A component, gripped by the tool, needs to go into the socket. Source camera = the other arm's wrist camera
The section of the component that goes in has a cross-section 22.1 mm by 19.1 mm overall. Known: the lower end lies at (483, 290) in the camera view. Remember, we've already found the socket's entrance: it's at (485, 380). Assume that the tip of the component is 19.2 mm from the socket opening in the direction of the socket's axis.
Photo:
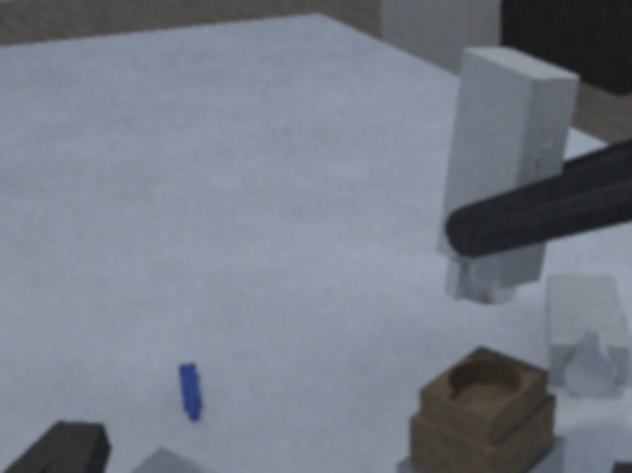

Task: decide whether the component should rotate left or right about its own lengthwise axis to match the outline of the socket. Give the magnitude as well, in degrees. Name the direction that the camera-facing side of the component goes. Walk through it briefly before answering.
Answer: Across its lower end, its midline runs from (454, 296) to (510, 284)
Matched to the socket, that would run from (462, 300) to (502, 281)
So it's rolled about 16° left
=> Right, 16 deg
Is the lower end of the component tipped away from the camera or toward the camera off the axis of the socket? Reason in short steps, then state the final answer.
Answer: If it were straight, the component would be seen about 62° from end-on
It's seen about 66° from end-on
Its rear end leans 66 - 62 = 4° away from the camera, so its lower end points toward the camera
=> Toward
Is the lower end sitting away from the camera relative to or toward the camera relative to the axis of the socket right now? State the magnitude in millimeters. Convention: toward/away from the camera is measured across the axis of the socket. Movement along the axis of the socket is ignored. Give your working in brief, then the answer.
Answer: Lower end at (483, 290), socket at (485, 380)
Gap along the axis ≈ 19.2 mm
Pushed straight in, it lands at (481, 347)
Its miss has a component of 32.2 px away from the camera
Scale that way ≈ 1.83 px/mm
Offset = 32.2 / 1.83 = 17.6 mm
=> Away, 17.6 mm
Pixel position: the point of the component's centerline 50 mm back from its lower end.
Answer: (511, 119)
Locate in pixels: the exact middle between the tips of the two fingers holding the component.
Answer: (469, 224)
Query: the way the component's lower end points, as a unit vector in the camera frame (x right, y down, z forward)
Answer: [-0.17, 0.87, 0.46]
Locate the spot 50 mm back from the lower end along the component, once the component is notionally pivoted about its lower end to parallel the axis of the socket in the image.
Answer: (487, 120)
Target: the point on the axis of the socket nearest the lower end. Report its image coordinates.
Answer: (486, 320)
